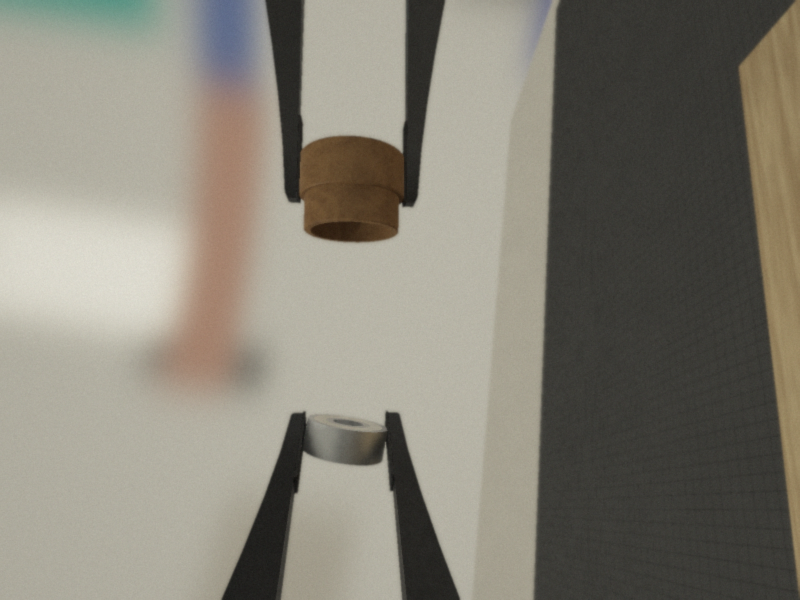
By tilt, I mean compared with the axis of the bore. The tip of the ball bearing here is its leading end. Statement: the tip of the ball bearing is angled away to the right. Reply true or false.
true

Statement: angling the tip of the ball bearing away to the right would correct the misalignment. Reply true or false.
false

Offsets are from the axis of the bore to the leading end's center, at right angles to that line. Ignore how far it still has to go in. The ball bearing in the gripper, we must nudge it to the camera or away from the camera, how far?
To the camera, 3 mm.

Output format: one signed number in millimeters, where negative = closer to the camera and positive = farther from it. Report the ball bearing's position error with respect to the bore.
3

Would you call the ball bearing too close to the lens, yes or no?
No

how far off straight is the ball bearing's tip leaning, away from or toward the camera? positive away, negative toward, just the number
-2°
